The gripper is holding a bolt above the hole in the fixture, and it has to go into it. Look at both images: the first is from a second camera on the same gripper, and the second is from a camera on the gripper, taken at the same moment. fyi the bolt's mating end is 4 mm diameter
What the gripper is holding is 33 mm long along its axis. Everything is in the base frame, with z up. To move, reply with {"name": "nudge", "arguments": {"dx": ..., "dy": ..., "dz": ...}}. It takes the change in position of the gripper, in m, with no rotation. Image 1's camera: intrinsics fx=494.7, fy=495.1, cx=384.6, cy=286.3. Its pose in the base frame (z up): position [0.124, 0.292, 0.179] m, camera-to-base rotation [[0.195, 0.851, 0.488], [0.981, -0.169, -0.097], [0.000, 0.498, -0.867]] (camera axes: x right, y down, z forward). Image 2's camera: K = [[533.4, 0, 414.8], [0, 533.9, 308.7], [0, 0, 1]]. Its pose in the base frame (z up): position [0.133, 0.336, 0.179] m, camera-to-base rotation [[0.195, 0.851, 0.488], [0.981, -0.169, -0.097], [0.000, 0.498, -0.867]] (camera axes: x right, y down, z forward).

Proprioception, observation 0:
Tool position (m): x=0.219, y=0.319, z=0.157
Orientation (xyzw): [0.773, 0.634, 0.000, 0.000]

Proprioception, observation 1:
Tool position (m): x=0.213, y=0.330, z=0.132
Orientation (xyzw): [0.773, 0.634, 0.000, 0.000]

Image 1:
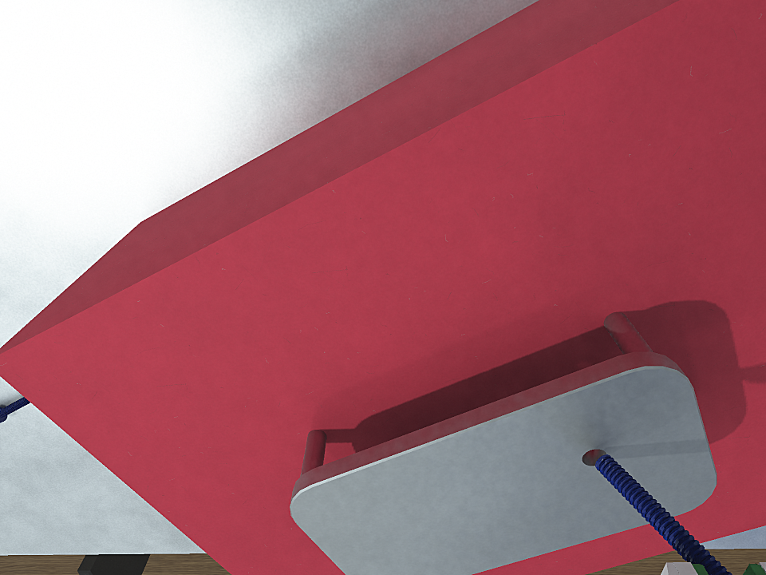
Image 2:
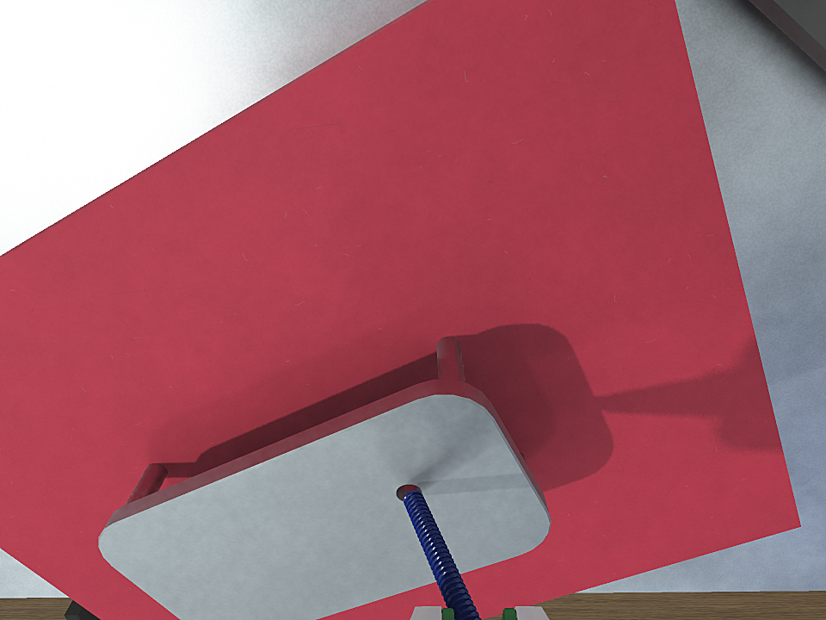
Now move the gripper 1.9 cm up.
{"name": "nudge", "arguments": {"dx": 0.000, "dy": 0.000, "dz": 0.019}}
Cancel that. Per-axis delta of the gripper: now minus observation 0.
x=-0.006, y=0.011, z=-0.025
